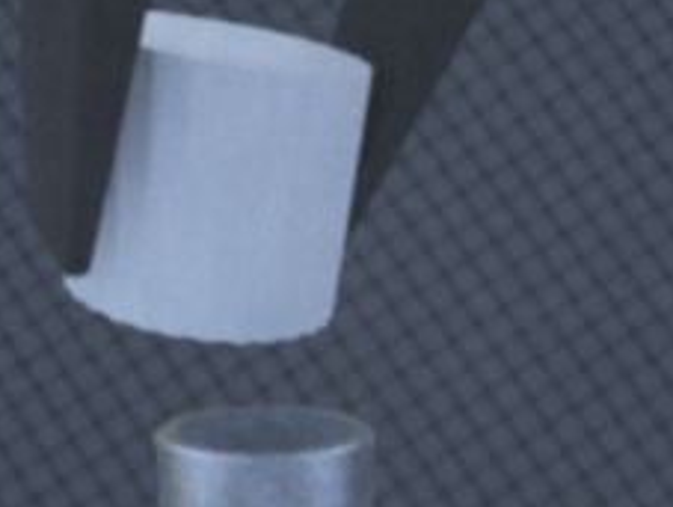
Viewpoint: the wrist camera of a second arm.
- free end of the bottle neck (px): x=264, y=428
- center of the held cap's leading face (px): x=200, y=291
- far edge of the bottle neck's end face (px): x=261, y=404
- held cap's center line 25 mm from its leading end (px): x=219, y=68
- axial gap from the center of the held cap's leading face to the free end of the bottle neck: 15 mm
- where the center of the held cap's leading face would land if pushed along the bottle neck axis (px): x=206, y=411
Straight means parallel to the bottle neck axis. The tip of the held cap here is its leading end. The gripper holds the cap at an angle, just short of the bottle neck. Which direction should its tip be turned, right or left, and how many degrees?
Right, 8 degrees
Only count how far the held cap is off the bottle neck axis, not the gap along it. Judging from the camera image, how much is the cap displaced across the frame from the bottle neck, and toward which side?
7 mm toward the left
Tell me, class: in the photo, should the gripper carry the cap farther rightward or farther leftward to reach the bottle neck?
It should carry it farther rightward.
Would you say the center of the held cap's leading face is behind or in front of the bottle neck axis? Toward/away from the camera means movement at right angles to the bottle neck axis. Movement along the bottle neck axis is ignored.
behind
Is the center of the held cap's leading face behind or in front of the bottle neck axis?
behind
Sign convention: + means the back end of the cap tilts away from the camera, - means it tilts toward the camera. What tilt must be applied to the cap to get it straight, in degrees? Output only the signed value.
+11
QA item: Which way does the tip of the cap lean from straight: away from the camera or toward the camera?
The tip leans 11° away from the camera.
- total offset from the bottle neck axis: 12 mm
